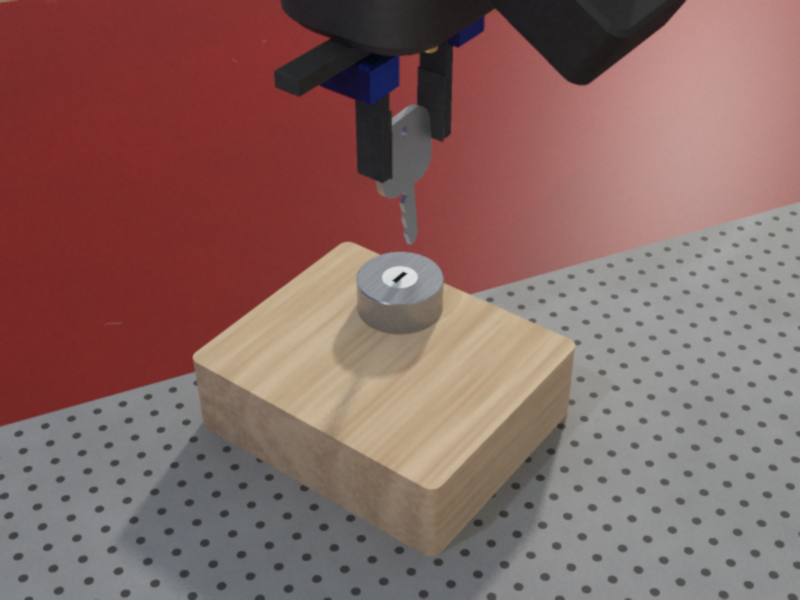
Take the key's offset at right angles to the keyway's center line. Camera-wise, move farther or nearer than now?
Nearer

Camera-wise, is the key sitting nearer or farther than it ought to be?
farther

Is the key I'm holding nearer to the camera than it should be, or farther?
It's farther than it should be.

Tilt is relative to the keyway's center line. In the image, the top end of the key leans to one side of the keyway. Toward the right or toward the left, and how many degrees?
Toward the left, 4°

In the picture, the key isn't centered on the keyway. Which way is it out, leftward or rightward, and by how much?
Rightward, 4.0 mm

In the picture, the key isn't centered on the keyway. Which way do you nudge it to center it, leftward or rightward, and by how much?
Leftward, 4.0 mm
